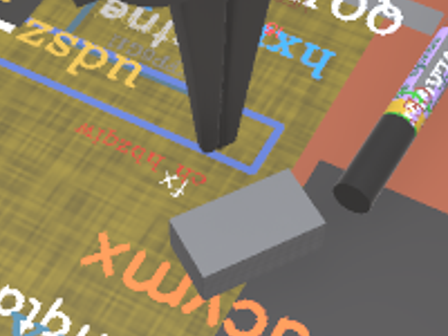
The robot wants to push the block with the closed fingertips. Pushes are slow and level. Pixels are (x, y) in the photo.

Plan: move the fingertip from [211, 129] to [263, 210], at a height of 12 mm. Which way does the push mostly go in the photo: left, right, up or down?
down

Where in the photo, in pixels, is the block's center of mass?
[246, 233]

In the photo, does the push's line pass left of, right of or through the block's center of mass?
Right of it

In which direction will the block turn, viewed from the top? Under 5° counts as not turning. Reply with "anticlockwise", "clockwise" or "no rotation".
clockwise
